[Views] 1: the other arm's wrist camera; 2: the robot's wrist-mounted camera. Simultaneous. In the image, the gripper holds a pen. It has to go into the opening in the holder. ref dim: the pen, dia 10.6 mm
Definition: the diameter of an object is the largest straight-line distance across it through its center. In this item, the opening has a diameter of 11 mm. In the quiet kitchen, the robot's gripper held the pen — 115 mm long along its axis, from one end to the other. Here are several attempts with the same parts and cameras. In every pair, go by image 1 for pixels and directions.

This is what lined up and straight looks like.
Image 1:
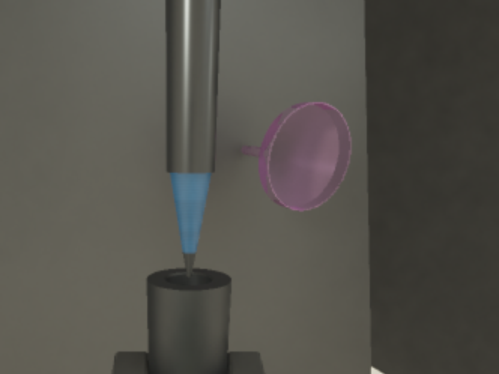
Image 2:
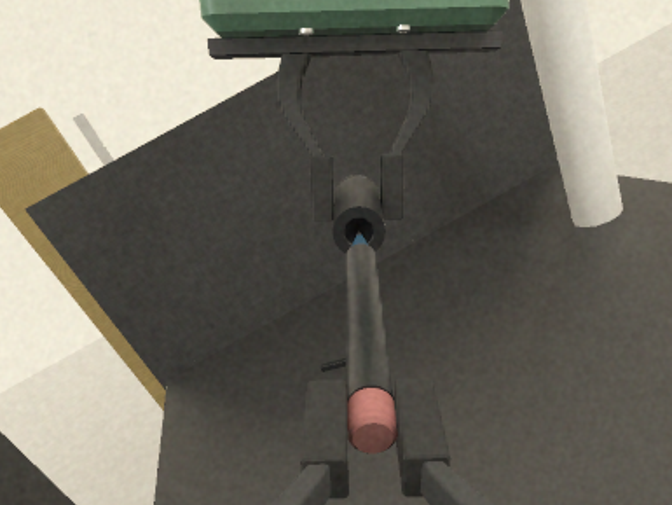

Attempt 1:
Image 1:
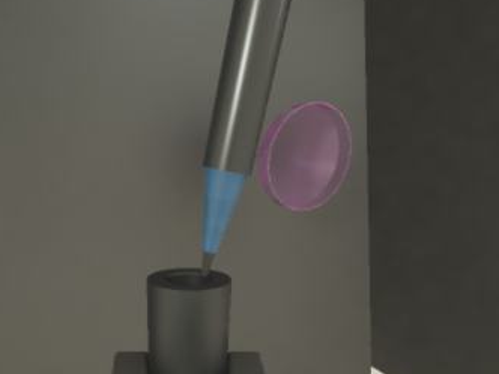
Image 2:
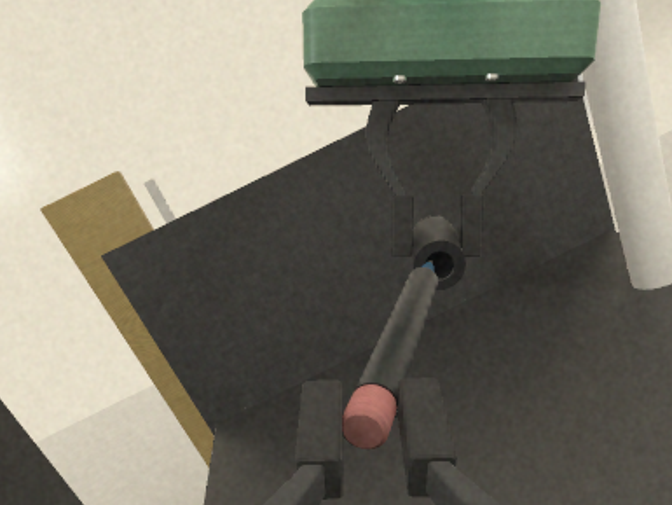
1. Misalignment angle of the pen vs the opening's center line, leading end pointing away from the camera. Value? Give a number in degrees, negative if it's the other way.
-1
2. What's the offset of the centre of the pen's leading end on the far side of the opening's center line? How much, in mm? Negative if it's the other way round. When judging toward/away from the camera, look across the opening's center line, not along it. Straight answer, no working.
-2.1
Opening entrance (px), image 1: [189, 278]
